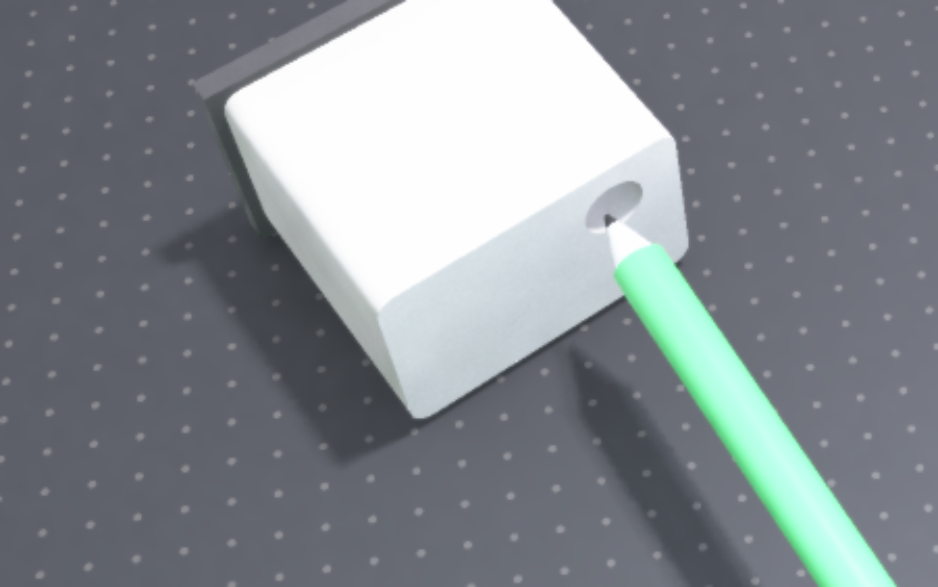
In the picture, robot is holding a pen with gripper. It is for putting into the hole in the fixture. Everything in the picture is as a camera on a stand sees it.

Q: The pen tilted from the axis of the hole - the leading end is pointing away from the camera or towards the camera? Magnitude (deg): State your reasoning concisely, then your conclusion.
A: If it were straight, the pen would be seen about 59° from end-on
It's seen about 57° from end-on
Its rear end leans 59 - 57 = 2° towards the camera, so its leading end points away from the camera
Answer: 2° away

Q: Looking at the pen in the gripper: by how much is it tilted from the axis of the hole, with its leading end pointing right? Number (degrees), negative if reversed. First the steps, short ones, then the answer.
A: Leading end at [606, 215]
50 mm back along its center line: [736, 408]
If it were straight, that would be at [757, 395]
The difference has a component of 24.4 px left
At about 5.58 px/mm, that's 24.4 / 5.58 = 4.4 mm
Its rear end leans asin(4.4 / 50) = 5° that way, so its leading end points right
Answer: 5

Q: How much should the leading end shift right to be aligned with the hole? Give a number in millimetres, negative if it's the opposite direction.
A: 2.3

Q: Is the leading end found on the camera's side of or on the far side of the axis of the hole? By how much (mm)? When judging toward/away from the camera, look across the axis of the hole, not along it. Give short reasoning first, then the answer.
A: Leading end at [606, 215], hole at [614, 207]
Gap along the axis ≈ 3.8 mm
Pushed straight in, it lands at [595, 202]
Its miss has a component of 15.3 px towards the camera
Scale that way ≈ 2.68 px/mm
Offset = 15.3 / 2.68 = 5.7 mm
Answer: 5.7 mm to the camera's side
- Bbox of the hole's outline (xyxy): [585, 181, 642, 232]
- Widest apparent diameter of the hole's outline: 69 px
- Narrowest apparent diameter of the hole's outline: 35 px
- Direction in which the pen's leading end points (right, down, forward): [-0.55, -0.67, 0.50]
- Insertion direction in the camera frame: [-0.63, -0.63, 0.46]
